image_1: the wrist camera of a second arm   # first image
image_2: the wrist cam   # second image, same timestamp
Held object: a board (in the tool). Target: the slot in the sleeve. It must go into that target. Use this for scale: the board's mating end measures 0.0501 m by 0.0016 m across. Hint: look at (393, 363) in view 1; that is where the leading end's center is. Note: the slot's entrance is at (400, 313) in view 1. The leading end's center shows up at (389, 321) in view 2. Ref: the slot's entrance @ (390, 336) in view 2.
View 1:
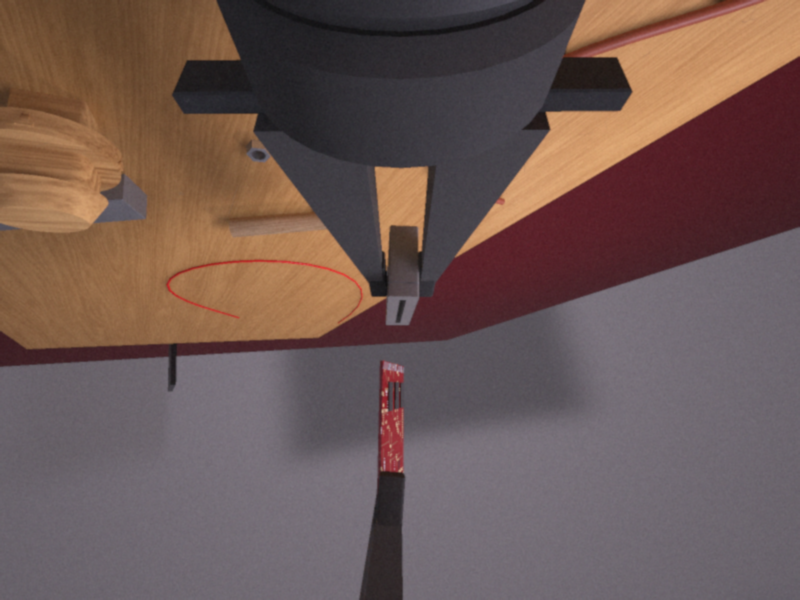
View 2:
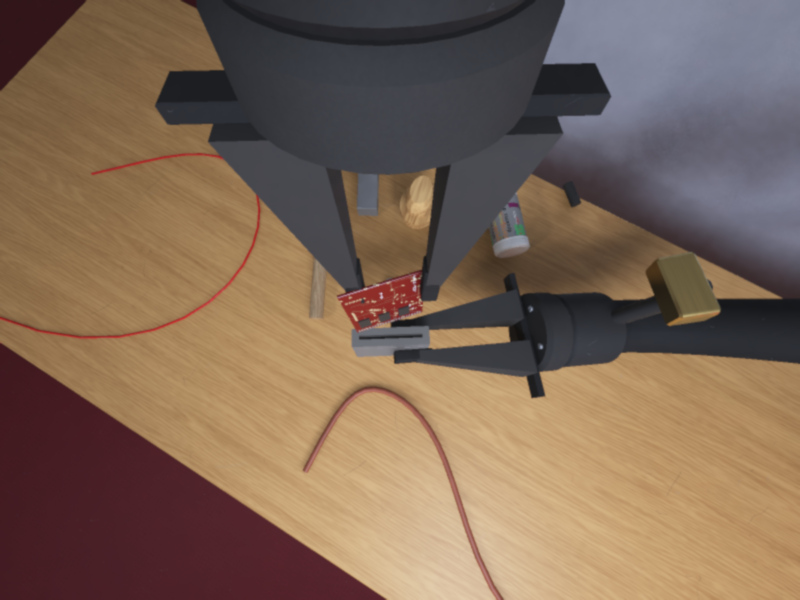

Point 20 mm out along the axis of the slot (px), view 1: (399, 347)
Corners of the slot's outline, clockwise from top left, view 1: (399, 300), (406, 300), (400, 323), (395, 322)
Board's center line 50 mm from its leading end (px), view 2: (384, 296)
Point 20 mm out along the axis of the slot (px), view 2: (390, 329)
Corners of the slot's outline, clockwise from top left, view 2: (358, 335), (422, 333), (422, 337), (358, 339)
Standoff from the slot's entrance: 29.4 mm
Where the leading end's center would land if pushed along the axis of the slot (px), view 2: (390, 332)
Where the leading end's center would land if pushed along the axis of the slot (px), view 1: (393, 312)
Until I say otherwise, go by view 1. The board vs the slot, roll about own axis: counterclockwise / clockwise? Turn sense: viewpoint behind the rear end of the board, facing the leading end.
Counterclockwise
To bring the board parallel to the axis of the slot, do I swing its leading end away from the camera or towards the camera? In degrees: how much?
Away, 2.5°
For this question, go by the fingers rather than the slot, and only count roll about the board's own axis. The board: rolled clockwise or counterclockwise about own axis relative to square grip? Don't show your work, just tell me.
Counterclockwise
